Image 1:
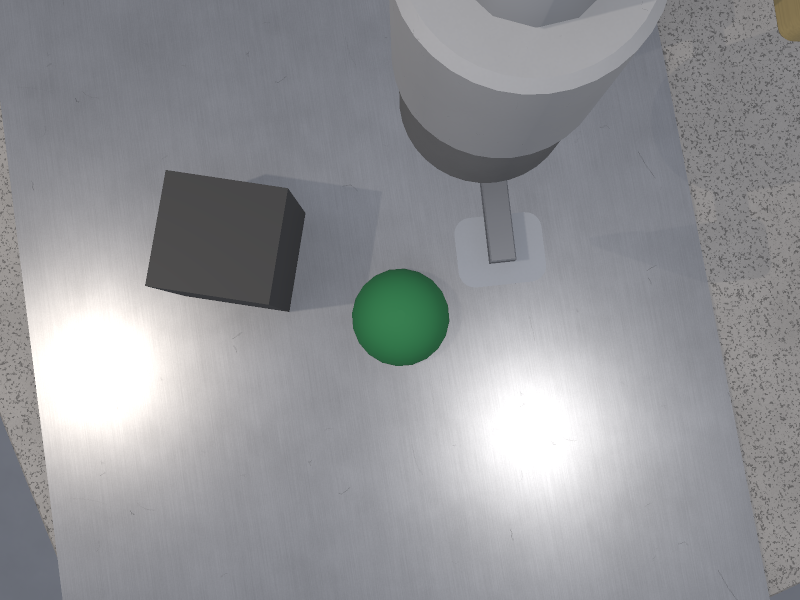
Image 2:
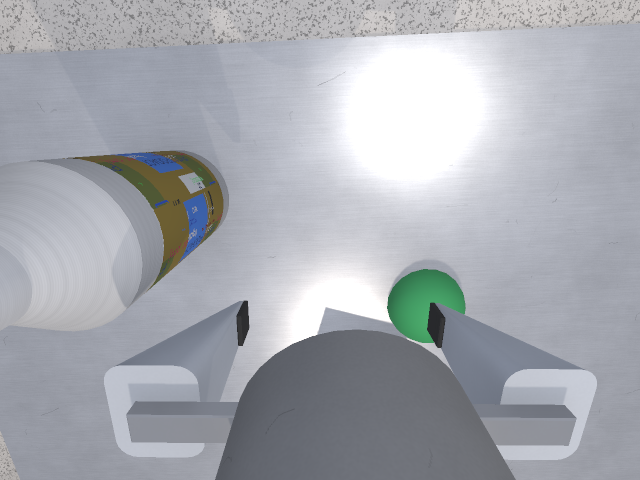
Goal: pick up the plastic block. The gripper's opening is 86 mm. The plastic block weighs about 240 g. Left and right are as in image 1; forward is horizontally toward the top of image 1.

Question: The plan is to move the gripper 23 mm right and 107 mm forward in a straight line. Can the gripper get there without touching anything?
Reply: No.
